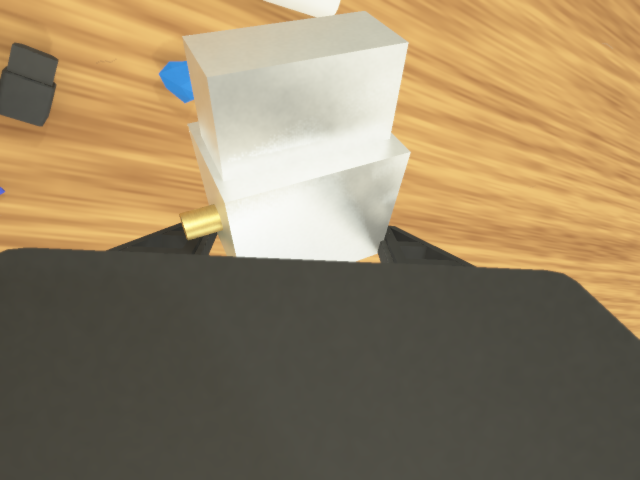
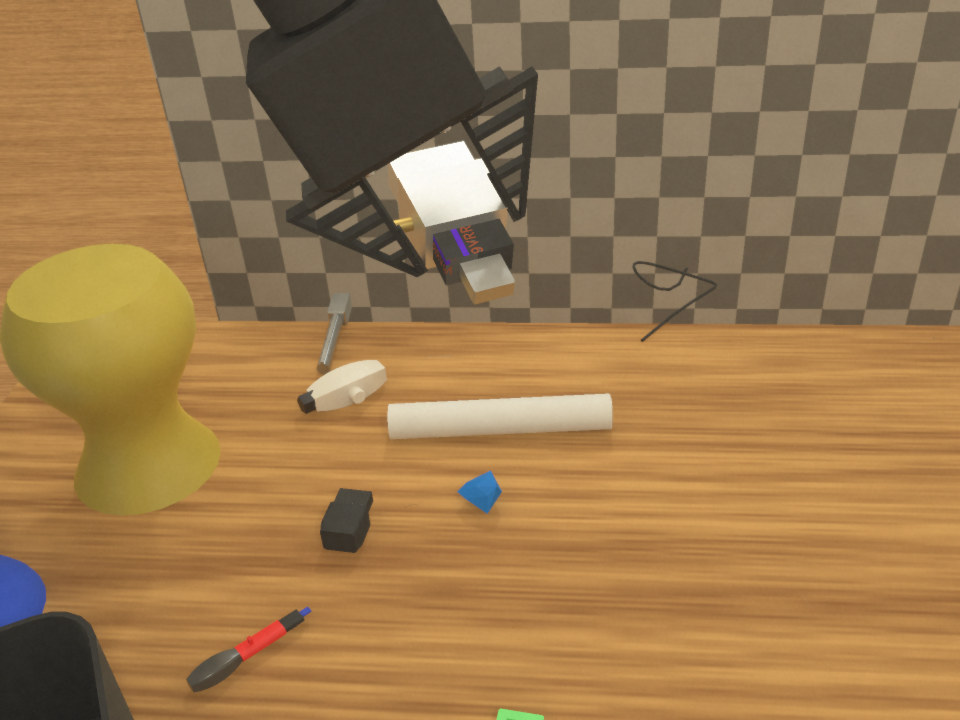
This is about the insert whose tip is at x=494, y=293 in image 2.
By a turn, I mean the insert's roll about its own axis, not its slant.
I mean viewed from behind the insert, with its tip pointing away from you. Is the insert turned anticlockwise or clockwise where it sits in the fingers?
Anticlockwise

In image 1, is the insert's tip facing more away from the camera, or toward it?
Away

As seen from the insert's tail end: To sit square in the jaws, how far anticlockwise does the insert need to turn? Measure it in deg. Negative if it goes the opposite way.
-25
